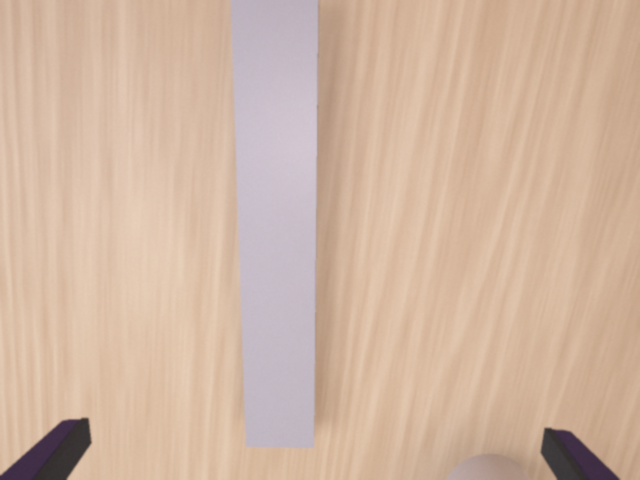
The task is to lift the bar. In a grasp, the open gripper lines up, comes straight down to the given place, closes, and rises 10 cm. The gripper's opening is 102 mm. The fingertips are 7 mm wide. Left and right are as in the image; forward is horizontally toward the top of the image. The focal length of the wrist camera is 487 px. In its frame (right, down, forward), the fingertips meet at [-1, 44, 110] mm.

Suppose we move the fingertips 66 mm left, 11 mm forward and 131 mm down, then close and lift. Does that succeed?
No

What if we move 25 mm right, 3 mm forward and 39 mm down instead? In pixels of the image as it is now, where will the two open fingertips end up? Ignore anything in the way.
[231, 338] and [570, 345]

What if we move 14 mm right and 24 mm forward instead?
[143, 331] and [622, 341]

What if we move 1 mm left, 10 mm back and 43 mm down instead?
[153, 371] and [475, 378]

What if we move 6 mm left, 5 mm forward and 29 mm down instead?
[116, 350] and [479, 357]
